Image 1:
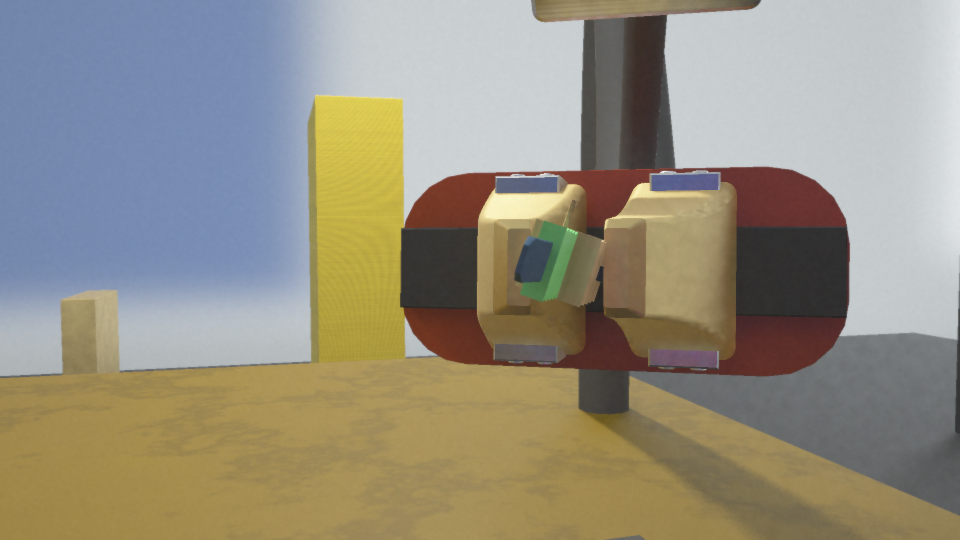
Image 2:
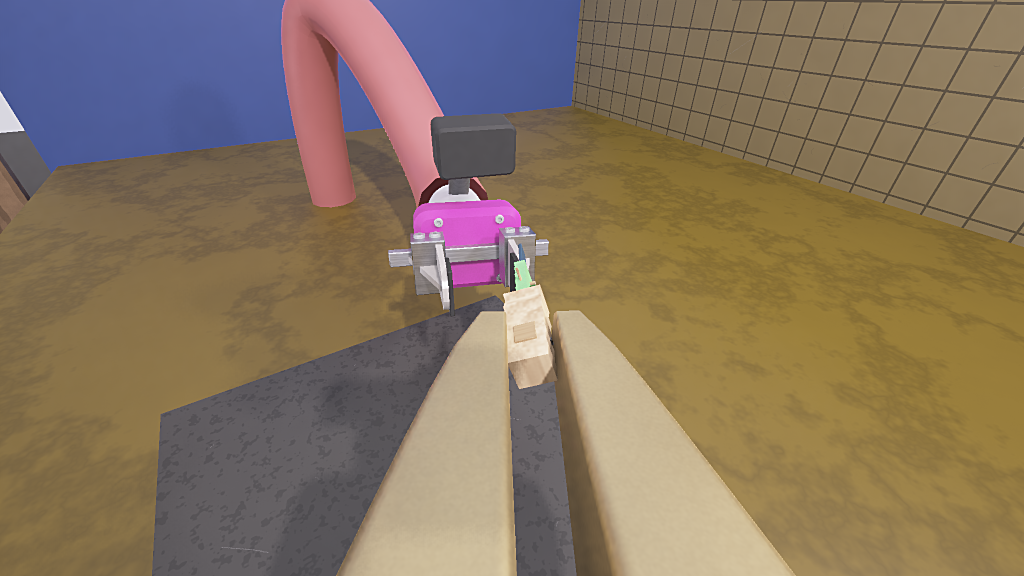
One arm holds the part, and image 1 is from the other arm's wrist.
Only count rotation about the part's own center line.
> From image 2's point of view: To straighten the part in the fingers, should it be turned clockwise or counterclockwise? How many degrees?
Clockwise, 18°
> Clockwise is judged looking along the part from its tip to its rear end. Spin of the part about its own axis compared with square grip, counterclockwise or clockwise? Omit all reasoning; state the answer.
Clockwise
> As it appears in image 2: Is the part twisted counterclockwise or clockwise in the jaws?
Counterclockwise
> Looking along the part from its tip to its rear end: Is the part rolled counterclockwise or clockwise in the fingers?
Clockwise
